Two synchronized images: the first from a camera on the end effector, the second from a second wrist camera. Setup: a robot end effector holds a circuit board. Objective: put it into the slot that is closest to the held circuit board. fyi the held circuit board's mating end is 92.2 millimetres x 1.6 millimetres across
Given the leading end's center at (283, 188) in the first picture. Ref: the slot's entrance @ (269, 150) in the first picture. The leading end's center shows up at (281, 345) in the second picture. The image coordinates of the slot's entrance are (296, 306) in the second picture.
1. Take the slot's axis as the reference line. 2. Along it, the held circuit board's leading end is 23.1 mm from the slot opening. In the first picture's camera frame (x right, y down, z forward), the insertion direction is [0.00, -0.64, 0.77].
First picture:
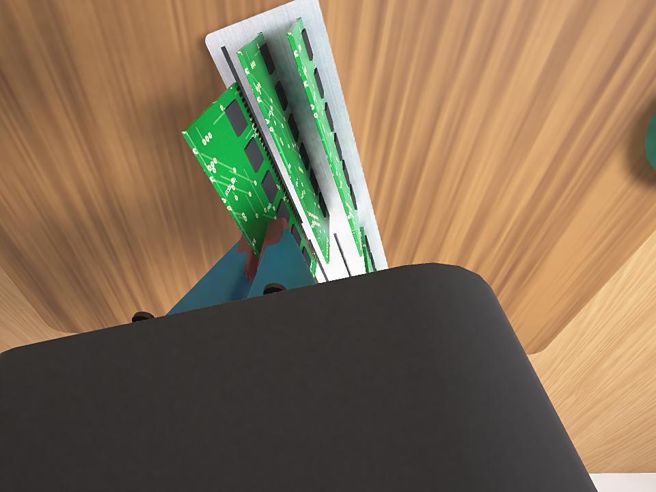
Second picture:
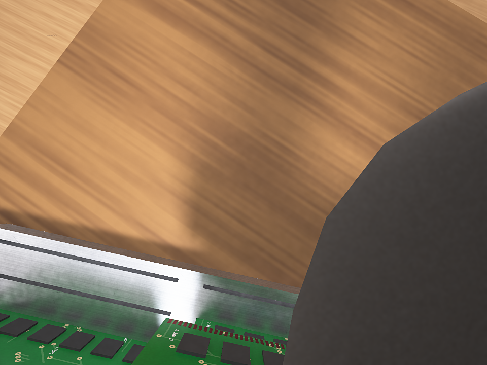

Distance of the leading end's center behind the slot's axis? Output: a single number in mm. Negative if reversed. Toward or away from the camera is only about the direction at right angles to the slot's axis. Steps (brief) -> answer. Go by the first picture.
The first picture: leading end at (283, 188), slot at (269, 150)
The second picture: leading end at (281, 345), slot at (296, 306)
Let g be the gap along the axis, d the offset away from the first picture's camera, and s the offset to the right in the first picture
s ≈ 10.9 mm
In the first picture it looks 13.0 mm out along the axis: 0.44 g + 0.9 d - 0.07 s = 13.0
In the second picture it looks 9.6 mm out along the axis: 0.44 g - 0.86 d + 0.26 s = 9.6
Solving: g = 23.1 mm, d = 4.0 mm
So: 4.0
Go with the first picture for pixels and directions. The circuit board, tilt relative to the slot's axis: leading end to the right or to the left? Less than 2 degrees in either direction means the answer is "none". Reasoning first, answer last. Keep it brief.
Leading end at (283, 188)
30 mm back along its center line: (269, 230)
If it were straight, that would be at (275, 228)
The difference has a component of 5.6 px to the left
At about 2.68 px/mm, that's 5.6 / 2.68 = 2.1 mm
Its rear end leans asin(2.1 / 30) = 4° that way, so its leading end points to the right
So: Right
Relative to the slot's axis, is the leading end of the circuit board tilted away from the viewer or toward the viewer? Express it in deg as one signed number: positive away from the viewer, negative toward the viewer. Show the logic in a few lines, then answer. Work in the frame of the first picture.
Leading end at (283, 188)
30 mm back along its center line: (269, 230)
If it were straight, that would be at (275, 228)
The difference has a component of 3.2 px away from the viewer
At about 2.06 px/mm, that's 3.2 / 2.06 = 1.6 mm
Its rear end leans asin(1.6 / 30) = 3° that way, so its leading end points toward the viewer
So: -3
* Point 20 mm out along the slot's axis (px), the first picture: (262, 169)
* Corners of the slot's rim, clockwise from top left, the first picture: (222, 52), (227, 51), (302, 220), (298, 221)
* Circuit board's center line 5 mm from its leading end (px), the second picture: (283, 352)
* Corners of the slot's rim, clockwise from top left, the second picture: (207, 285), (386, 324), (386, 329), (206, 289)
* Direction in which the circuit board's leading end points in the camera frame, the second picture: [-0.01, 0.16, 0.99]
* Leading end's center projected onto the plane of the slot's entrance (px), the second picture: (273, 315)
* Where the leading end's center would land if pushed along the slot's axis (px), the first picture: (288, 164)
